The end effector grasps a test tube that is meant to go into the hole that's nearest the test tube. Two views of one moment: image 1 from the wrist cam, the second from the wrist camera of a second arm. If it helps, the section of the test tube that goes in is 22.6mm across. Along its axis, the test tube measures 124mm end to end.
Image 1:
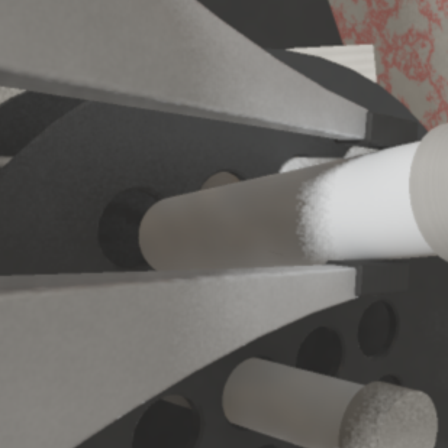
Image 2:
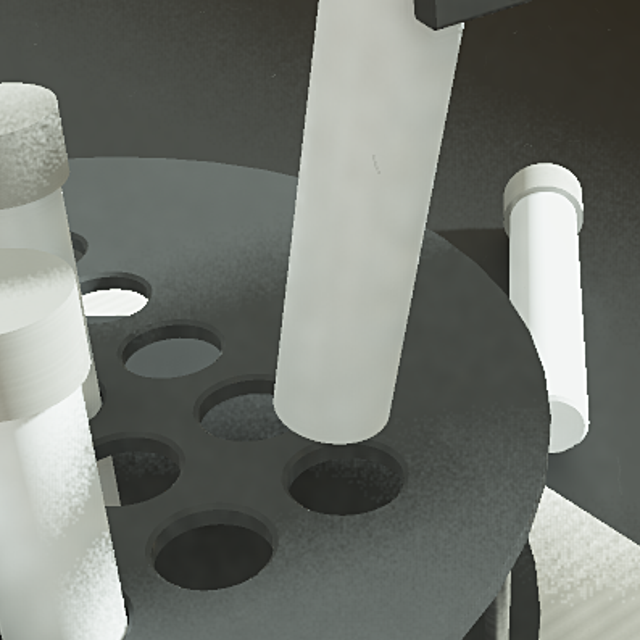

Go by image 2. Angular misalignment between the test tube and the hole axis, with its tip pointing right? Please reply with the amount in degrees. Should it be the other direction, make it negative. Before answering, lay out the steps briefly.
Tip at [330, 409]
50 mm back along its center line: [365, 184]
If it were straight, that would be at [315, 171]
The difference has a component of 48.3 px right
At about 5.89 px/mm, that's 48.3 / 5.89 = 8.2 mm
Its rear end leans asin(8.2 / 50) = 9° that way, so its tip points left
So: -9
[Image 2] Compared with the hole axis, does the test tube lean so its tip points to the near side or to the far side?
far side
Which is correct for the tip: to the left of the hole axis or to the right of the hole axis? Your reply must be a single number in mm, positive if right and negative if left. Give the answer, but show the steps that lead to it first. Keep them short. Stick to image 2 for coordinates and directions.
Tip at [330, 409], hole at [344, 474]
Gap along the axis ≈ 16.3 mm
Pushed straight in, it lands at [335, 475]
Its miss has a component of 9.8 px left
Scale that way ≈ 4.99 px/mm
Offset = 9.8 / 4.99 = 2.0 mm
So: -2.0
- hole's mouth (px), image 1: [138, 230]
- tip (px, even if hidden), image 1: [176, 236]
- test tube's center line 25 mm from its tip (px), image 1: [222, 229]
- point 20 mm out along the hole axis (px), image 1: [178, 234]
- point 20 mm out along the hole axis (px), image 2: [340, 392]
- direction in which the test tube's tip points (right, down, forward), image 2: [-0.07, 0.74, 0.67]
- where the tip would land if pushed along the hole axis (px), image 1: [143, 232]
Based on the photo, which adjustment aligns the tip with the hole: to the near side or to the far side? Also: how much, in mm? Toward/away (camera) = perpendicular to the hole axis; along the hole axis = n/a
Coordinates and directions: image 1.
1.9 mm to the near side
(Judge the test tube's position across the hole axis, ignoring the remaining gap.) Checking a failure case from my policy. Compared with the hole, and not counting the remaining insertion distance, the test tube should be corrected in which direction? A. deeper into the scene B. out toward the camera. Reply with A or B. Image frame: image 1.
B
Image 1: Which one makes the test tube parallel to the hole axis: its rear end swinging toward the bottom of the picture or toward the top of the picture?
down
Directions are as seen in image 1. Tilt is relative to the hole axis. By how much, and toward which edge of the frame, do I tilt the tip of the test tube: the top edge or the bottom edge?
8° toward the top edge
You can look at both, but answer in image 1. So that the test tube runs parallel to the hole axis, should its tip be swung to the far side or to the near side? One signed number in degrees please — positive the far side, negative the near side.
-8
